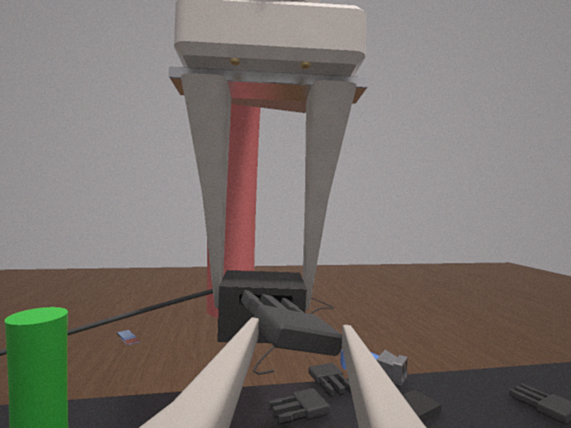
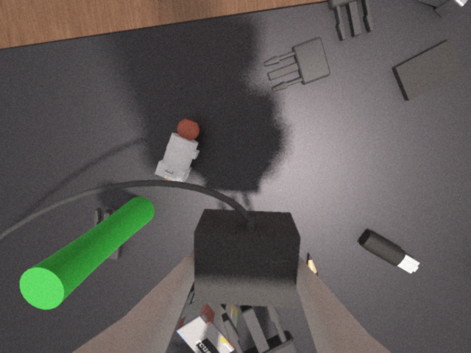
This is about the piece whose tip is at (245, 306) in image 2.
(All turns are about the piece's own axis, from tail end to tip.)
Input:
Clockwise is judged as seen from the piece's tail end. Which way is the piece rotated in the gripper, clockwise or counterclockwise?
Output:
Clockwise
